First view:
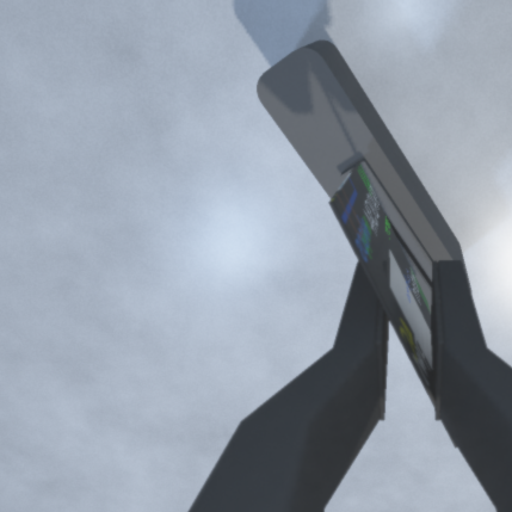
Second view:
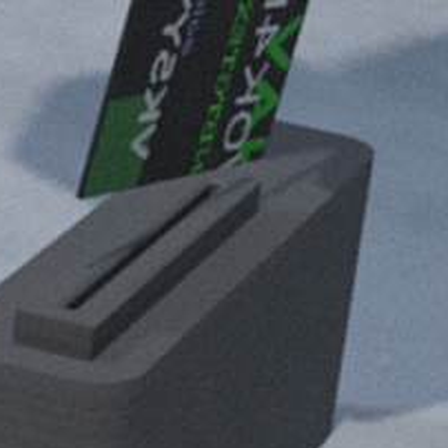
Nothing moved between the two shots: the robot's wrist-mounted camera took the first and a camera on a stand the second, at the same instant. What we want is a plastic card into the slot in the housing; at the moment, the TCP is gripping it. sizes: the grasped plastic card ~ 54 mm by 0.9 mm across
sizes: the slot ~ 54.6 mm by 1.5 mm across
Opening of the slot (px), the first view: x=402, y=242
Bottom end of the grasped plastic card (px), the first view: x=393, y=235
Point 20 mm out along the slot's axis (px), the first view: x=402, y=267
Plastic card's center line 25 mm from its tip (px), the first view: x=394, y=253
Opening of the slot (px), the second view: x=146, y=240
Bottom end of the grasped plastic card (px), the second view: x=174, y=178
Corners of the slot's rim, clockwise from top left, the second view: x=63, y=303, x=209, y=180, x=220, y=183, x=75, y=306
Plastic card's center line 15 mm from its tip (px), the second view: x=207, y=61
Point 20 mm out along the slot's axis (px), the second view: x=166, y=83
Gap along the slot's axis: 6.4 mm
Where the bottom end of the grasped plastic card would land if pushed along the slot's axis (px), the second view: x=167, y=226
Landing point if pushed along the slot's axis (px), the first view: x=394, y=228

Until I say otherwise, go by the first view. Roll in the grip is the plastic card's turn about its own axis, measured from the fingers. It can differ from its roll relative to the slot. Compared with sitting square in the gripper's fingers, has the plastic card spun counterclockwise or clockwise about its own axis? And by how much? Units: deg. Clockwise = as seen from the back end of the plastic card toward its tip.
25 degrees counterclockwise

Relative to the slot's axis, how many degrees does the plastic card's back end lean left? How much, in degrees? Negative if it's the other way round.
-1

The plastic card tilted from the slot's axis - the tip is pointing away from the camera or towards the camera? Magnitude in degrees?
10 degrees away

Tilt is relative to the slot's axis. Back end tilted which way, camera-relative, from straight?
Toward the camera.

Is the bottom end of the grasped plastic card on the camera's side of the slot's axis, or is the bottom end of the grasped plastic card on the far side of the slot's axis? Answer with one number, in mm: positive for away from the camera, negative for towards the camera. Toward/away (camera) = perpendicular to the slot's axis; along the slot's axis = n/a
-5.6

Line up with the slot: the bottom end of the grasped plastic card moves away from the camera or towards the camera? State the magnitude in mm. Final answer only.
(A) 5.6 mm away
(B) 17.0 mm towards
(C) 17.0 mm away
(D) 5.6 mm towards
A

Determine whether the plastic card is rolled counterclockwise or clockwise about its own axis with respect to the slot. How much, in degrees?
7 degrees clockwise

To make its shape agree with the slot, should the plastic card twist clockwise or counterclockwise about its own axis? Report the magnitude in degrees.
7 degrees counterclockwise
